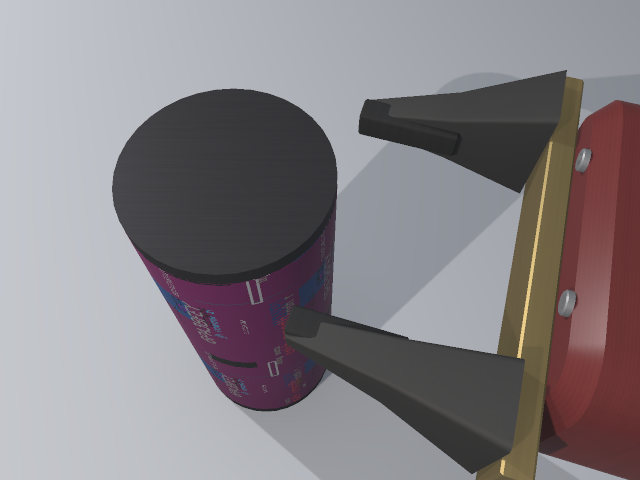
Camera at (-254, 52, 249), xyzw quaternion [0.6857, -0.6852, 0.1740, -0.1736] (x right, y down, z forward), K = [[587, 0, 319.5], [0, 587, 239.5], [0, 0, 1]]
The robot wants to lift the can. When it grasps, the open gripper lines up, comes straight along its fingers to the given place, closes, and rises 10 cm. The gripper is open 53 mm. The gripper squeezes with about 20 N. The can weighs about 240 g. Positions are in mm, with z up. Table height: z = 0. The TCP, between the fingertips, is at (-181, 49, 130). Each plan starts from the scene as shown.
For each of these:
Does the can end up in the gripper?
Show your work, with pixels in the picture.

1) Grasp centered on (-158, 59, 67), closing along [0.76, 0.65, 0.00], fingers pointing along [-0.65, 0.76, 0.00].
Open fingertips: (252, 198) and (349, 300)
Their height above the table: 67 mm
Way in: clear.
The fingers overlap it by 5 mm from their tips.
They only catch its edge, so the first finger pushes it aside.
Answer: No

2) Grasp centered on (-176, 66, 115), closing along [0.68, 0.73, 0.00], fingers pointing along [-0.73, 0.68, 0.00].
Open fingertips: (199, 166) and (341, 286)
Their height above the table: 115 mm
Way in: a finger hits the can at (237, 143).
Answer: No
